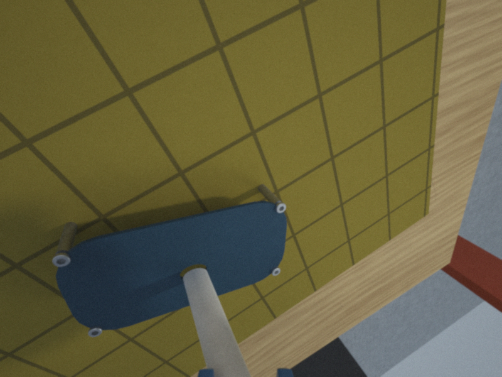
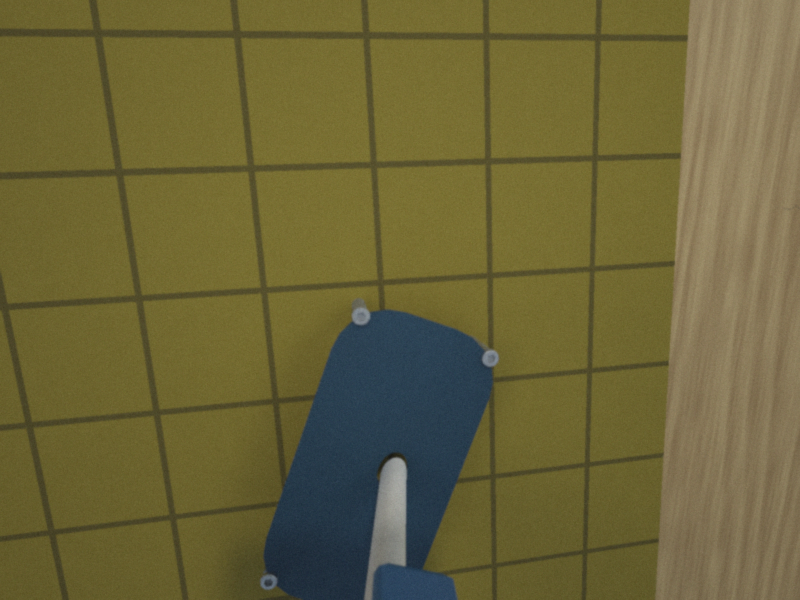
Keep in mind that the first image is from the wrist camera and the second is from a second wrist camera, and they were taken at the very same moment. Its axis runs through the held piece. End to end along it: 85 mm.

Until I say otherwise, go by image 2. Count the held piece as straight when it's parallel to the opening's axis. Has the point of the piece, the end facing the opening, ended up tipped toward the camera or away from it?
Away from it
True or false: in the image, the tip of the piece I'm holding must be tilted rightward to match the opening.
False
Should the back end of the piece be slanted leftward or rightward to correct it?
It should be slanted rightward.
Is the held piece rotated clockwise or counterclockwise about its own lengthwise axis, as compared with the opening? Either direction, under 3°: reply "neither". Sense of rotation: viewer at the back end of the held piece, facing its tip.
neither
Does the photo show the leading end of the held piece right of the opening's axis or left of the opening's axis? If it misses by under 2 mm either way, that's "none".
none
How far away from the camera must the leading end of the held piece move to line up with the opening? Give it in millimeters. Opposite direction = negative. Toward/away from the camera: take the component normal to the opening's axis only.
0
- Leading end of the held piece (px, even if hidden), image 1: (195, 275)
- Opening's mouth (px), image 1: (193, 272)
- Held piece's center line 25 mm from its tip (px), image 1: (207, 309)
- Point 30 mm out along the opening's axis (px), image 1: (209, 322)
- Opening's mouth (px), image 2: (392, 470)
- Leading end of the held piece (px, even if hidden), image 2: (393, 473)
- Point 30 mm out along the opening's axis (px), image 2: (404, 530)
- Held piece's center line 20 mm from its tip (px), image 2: (390, 508)
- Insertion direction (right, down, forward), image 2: [-0.13, -0.15, 0.98]
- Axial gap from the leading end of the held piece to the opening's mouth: 2 mm
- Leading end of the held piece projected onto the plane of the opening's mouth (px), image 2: (392, 470)
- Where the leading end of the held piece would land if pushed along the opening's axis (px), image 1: (194, 272)
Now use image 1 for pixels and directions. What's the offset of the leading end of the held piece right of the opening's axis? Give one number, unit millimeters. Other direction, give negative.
0
